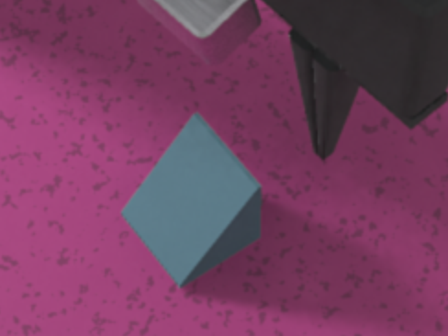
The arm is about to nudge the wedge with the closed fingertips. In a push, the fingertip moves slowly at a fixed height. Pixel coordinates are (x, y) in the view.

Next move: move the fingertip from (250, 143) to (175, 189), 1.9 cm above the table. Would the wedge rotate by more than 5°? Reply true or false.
true
